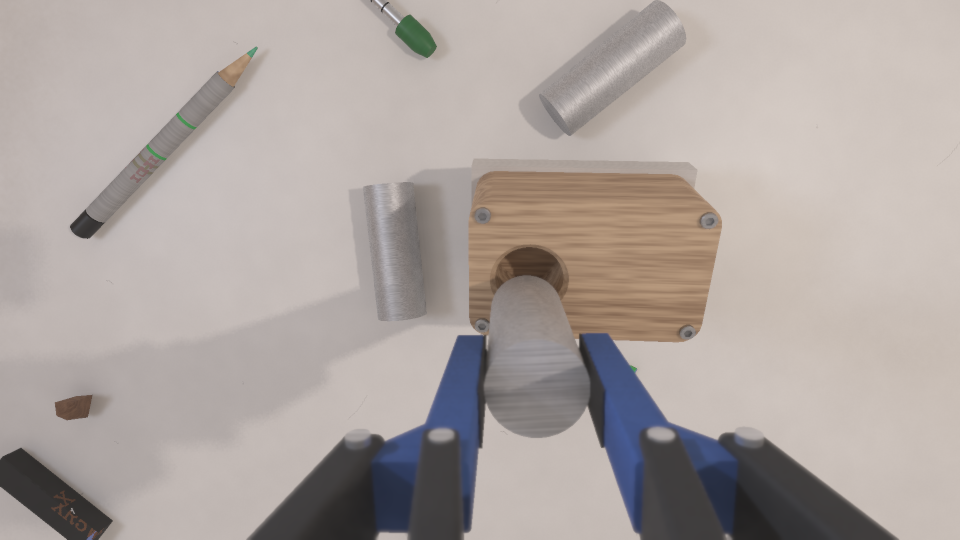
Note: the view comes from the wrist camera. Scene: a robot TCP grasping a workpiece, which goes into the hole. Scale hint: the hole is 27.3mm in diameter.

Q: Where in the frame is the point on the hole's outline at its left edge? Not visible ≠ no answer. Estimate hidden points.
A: [495, 281]
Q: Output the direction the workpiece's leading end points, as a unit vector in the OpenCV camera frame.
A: [0.05, -0.21, 0.98]
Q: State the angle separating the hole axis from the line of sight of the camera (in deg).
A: 26°
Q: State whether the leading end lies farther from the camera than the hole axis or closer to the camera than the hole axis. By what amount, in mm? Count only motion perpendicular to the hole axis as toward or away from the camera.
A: farther, 7.2 mm
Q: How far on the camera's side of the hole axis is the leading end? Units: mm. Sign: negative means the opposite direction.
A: -7.2
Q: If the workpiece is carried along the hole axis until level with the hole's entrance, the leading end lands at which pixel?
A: [525, 296]
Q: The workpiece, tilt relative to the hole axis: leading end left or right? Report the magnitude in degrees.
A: left, 2°
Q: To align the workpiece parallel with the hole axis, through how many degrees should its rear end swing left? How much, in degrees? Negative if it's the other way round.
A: +2
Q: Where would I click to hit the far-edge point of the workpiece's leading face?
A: [527, 342]
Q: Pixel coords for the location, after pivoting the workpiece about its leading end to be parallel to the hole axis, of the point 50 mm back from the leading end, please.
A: [528, 390]
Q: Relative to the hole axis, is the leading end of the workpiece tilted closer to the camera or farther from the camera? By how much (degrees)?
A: farther, 13°
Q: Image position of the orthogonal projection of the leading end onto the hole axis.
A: [529, 292]
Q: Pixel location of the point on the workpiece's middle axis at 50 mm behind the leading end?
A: [532, 357]
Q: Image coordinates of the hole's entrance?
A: [529, 280]
